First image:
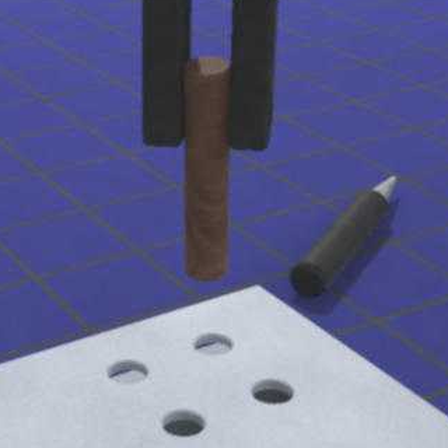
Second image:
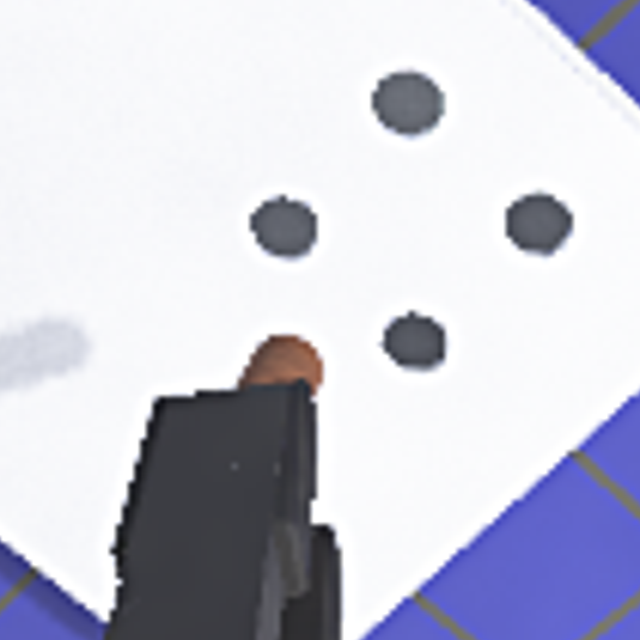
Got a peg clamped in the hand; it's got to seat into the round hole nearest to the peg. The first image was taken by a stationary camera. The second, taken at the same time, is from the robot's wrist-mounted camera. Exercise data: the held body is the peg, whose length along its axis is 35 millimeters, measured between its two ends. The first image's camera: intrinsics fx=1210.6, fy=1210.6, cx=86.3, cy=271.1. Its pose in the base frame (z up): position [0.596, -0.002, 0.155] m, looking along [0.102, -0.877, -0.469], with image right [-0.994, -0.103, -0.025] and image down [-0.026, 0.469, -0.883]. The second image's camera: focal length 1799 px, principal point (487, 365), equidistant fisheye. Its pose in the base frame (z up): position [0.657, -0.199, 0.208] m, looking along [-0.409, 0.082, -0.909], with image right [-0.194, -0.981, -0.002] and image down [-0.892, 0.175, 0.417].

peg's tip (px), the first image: (206, 270)
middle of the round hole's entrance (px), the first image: (183, 422)
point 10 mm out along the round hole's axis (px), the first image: (184, 371)
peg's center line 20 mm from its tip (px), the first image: (206, 158)
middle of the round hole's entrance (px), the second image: (282, 230)
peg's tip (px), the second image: (288, 366)
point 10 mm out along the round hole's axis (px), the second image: (271, 267)
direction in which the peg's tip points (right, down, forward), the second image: [0.12, -0.42, 0.90]
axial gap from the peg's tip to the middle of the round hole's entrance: 27 mm
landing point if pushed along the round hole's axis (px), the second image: (316, 254)
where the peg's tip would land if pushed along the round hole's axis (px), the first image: (202, 414)
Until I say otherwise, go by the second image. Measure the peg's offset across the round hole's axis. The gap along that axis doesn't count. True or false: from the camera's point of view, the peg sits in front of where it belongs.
False
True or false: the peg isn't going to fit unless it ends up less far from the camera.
True
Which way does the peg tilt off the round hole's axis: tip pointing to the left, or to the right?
right
